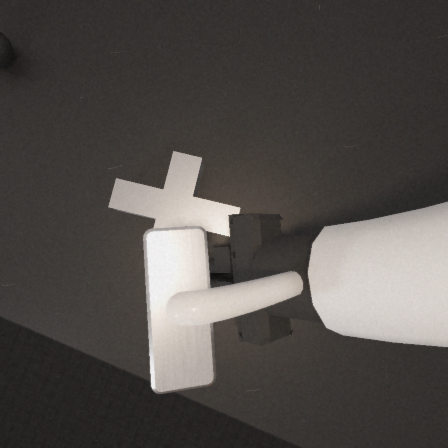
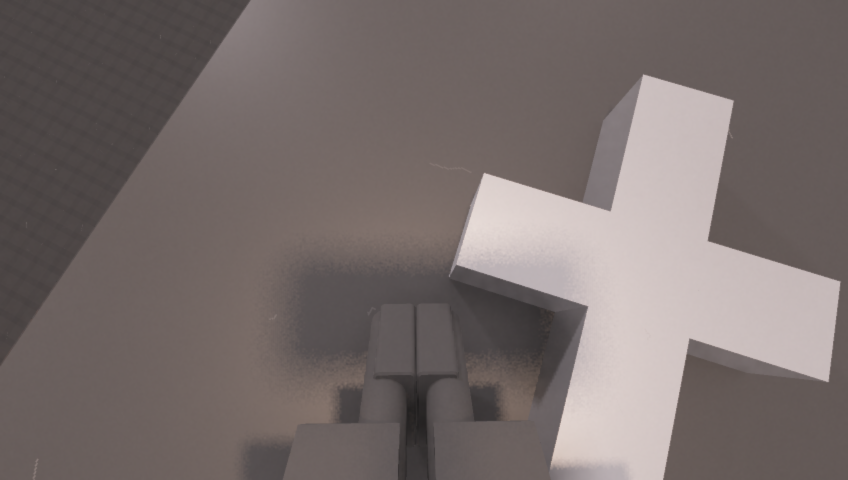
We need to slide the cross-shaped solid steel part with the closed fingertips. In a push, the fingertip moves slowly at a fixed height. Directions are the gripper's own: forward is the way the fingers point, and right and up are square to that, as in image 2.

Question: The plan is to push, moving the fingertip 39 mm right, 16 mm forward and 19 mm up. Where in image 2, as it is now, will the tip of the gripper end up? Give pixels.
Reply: [543, 256]

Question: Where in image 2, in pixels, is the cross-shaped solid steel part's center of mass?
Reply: [624, 279]

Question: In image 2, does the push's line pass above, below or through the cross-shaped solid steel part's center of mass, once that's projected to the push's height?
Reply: Above it

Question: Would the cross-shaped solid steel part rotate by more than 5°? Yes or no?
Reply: Yes
